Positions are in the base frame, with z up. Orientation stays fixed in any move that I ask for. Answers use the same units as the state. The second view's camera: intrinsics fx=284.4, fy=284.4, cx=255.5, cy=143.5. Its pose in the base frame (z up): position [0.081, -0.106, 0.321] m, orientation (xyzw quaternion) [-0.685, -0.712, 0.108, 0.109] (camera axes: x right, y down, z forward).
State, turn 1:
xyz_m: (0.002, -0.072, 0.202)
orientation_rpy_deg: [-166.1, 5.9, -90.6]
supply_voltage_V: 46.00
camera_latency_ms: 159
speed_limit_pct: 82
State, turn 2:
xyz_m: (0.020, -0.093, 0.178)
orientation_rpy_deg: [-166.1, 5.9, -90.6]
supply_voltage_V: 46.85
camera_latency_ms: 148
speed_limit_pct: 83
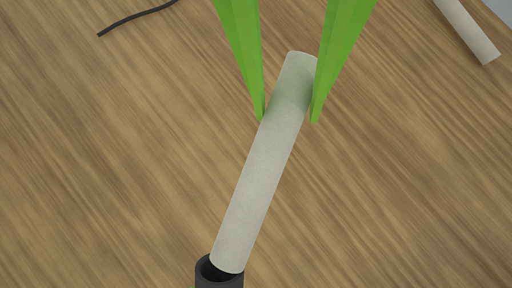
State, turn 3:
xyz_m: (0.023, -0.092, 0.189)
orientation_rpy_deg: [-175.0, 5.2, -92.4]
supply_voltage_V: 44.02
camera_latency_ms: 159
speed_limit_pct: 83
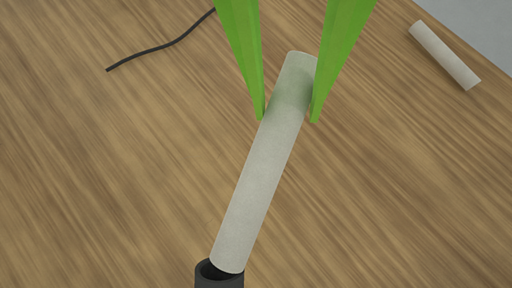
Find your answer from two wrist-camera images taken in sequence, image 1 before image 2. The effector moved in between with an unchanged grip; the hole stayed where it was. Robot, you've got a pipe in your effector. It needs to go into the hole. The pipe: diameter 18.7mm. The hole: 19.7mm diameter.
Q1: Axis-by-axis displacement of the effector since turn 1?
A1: (0.021, -0.020, -0.013)
